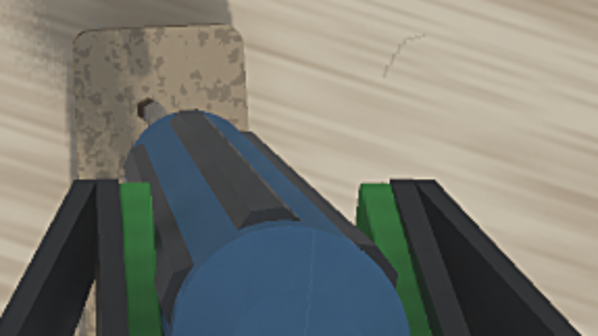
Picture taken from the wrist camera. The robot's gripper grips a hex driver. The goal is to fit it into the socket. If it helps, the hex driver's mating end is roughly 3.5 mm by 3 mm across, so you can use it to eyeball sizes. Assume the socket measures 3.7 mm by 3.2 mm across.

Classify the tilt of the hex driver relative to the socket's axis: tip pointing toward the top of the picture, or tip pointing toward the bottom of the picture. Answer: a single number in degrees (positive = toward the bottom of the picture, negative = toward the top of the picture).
-0.6

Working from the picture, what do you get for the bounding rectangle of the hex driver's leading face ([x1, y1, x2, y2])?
[144, 101, 164, 124]

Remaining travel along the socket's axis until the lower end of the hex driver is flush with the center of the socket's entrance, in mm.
Hard to tell when looking along the axis: probably 0 to 21 mm. A side view would help.

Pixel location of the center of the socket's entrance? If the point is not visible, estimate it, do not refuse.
(147, 109)

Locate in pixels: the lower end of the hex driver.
(154, 112)

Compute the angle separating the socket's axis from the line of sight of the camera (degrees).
5.7

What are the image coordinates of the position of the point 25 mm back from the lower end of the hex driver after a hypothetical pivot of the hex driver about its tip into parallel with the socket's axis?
(166, 128)

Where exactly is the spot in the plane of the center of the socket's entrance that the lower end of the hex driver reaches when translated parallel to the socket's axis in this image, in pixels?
(151, 108)
